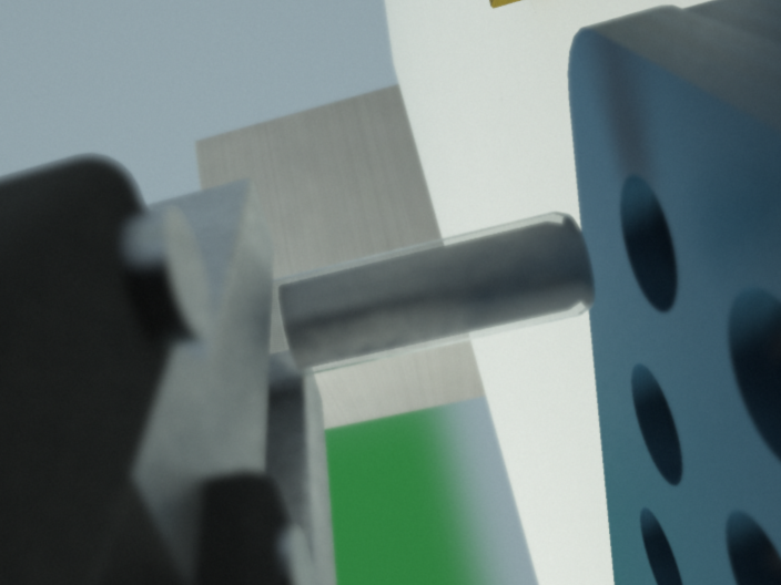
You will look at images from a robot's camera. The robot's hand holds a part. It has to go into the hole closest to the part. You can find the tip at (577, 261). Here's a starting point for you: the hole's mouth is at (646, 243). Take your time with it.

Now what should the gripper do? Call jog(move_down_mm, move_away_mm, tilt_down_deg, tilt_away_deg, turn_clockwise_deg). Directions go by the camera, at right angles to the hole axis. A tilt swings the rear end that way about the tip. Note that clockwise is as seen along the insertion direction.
jog(-0.1, 0.9, 0, 0, 0)

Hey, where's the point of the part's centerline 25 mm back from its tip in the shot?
(302, 324)

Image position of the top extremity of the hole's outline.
(629, 175)

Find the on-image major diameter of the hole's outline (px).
142 px

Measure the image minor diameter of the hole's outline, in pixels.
47 px

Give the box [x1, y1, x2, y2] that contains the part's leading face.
[562, 213, 594, 307]

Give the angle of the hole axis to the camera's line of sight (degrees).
73°

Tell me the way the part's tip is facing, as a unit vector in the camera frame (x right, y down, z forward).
[0.96, -0.23, -0.17]

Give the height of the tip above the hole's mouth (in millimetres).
6 mm

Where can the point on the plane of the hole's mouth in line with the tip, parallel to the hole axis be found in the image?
(650, 244)

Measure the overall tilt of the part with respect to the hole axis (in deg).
0°
